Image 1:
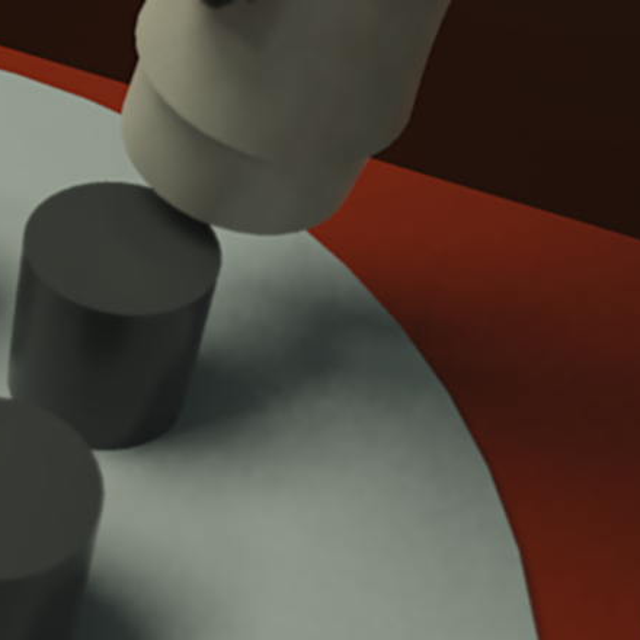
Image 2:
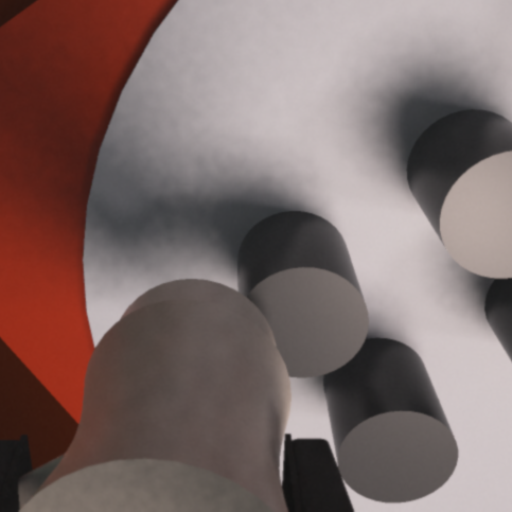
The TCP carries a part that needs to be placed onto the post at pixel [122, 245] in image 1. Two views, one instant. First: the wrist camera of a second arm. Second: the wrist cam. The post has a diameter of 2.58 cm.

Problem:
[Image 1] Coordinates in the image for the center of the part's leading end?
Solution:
(236, 145)

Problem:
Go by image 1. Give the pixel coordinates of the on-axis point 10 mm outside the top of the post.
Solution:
(134, 184)

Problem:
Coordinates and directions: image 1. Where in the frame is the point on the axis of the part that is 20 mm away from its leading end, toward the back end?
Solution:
(290, 28)

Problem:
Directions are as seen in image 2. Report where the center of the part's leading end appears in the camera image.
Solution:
(193, 356)

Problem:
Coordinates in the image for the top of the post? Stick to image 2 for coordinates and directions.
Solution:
(303, 324)

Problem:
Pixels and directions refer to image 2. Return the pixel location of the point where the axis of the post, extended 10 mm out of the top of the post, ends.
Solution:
(308, 355)

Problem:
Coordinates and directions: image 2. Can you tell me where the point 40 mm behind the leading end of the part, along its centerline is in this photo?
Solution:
(170, 493)

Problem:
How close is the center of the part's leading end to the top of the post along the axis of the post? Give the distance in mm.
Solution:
5 mm

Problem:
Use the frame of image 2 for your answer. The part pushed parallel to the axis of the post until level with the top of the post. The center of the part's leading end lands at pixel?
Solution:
(195, 340)

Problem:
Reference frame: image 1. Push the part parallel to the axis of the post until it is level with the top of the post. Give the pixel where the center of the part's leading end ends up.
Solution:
(228, 176)

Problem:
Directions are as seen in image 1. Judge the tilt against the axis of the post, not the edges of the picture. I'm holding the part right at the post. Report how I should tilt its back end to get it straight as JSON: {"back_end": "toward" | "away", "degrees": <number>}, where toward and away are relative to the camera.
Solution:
{"back_end": "away", "degrees": 6}

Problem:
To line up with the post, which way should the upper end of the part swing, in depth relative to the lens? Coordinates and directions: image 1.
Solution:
Away from the lens

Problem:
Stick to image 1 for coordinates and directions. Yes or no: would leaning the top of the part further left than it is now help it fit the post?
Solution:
yes

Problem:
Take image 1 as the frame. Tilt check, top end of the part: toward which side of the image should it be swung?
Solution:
Left

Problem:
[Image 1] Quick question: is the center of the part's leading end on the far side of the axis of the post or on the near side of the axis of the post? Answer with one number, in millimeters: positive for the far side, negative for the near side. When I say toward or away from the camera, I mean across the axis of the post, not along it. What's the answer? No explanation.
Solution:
18

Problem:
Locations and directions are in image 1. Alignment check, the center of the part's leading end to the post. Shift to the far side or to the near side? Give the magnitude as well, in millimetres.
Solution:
near side, 18 mm
